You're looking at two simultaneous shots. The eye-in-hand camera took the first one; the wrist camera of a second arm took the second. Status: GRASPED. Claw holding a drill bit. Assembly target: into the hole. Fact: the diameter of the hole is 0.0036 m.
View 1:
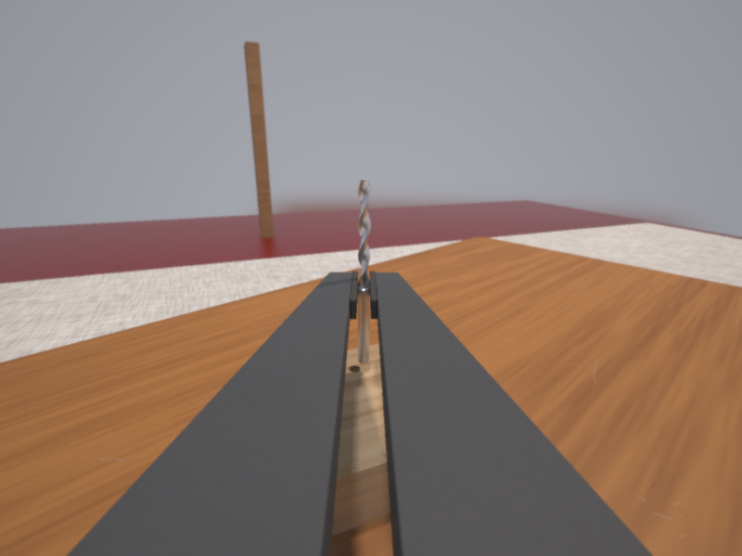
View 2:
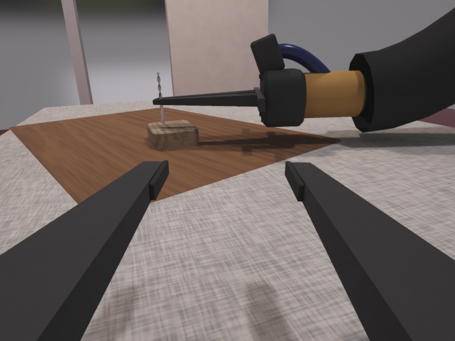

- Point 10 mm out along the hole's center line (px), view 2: (160, 117)
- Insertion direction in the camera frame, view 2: [0.03, 0.94, 0.33]
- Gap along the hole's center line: 0.36 cm
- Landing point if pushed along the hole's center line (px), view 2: (163, 126)
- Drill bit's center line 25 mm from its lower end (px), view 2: (160, 99)
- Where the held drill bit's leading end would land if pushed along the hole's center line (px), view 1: (363, 372)
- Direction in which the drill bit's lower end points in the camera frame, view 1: [-0.01, 0.94, 0.34]
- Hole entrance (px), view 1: (354, 368)
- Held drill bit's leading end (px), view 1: (363, 361)
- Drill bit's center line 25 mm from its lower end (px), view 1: (363, 281)
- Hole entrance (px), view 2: (161, 127)
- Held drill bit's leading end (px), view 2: (163, 123)
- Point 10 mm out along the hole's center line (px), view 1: (354, 339)
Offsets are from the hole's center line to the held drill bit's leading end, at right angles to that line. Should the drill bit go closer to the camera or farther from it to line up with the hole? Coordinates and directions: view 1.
Farther
